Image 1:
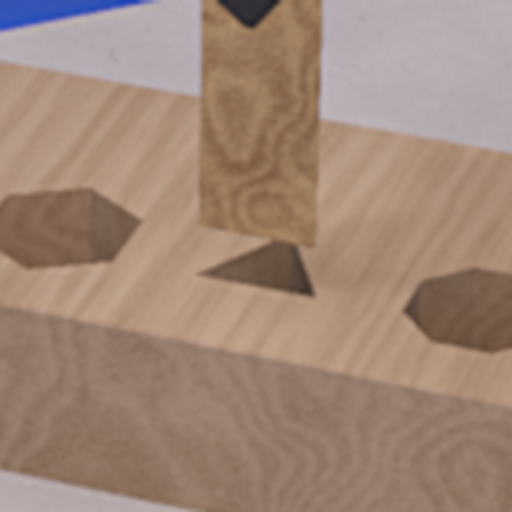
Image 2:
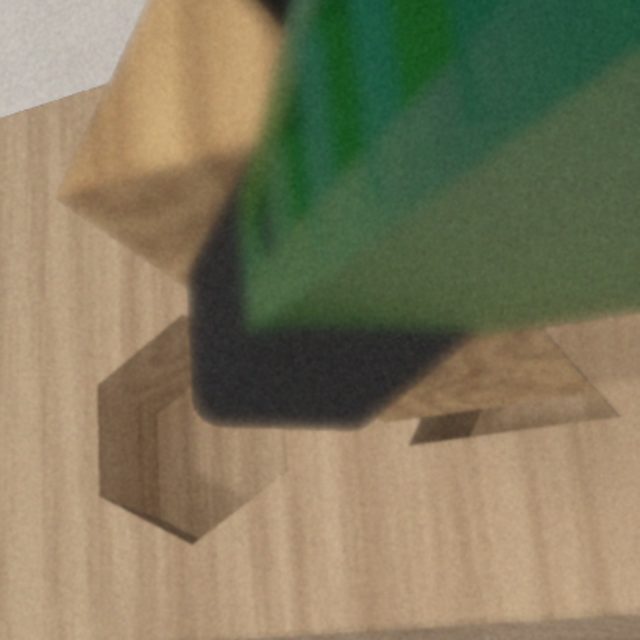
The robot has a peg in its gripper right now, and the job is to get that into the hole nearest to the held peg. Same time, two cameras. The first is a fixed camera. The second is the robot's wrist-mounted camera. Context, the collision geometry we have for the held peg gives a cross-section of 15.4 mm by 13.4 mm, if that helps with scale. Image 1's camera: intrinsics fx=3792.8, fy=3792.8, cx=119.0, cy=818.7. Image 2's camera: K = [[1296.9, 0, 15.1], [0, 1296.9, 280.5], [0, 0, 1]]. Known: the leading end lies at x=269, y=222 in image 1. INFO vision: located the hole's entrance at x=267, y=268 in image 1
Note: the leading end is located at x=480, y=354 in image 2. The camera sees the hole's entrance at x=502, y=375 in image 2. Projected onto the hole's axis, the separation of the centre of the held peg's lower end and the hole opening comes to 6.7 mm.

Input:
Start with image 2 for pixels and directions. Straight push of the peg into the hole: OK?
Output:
Yes. It's lined up and straight, so push it straight in.
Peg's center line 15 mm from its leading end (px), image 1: x=271, y=116
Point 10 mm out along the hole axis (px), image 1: x=269, y=199
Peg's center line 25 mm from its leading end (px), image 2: x=368, y=246
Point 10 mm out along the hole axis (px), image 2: x=466, y=340
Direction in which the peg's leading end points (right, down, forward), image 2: [0.55, 0.31, 0.77]
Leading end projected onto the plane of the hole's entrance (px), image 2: x=503, y=376
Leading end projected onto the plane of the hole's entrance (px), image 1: x=268, y=268
